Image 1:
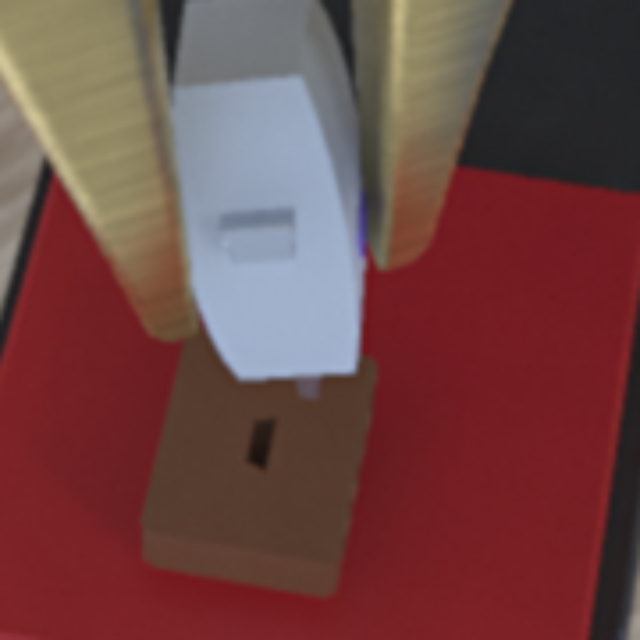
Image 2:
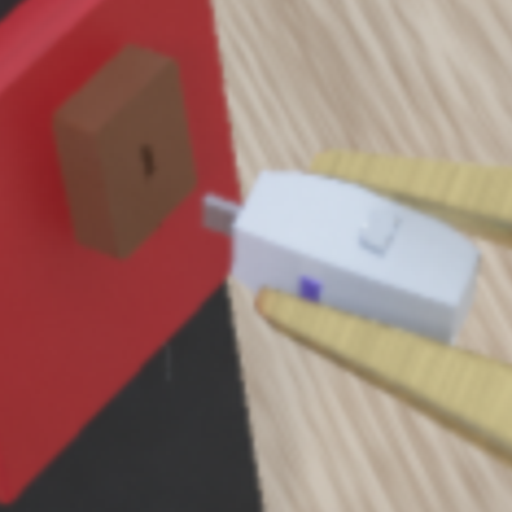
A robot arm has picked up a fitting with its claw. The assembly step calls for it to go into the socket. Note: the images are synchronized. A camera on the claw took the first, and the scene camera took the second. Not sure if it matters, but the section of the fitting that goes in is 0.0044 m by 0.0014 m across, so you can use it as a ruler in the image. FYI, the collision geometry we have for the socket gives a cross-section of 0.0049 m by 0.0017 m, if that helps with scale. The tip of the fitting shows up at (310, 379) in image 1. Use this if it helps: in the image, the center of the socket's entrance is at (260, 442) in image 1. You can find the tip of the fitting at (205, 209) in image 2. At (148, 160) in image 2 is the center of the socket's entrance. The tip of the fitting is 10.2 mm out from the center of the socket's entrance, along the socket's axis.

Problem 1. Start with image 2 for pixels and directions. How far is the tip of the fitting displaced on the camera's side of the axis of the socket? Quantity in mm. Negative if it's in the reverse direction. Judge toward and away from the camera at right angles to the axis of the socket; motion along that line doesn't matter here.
2.2

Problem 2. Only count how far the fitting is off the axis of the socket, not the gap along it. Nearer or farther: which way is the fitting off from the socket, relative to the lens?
Nearer

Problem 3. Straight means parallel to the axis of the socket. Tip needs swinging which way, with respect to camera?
Away from the camera.

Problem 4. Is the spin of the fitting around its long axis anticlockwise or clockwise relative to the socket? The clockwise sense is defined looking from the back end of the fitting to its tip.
Anticlockwise
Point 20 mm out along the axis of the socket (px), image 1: (264, 301)
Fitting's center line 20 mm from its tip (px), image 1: (268, 169)
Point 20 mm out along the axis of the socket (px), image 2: (296, 216)
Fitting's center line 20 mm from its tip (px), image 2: (374, 269)
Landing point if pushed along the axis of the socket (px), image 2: (130, 180)
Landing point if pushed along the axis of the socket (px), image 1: (306, 447)

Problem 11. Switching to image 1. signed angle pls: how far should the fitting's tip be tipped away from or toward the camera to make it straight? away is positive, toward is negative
+14°

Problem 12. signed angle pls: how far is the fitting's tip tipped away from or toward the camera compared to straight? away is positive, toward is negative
-14°
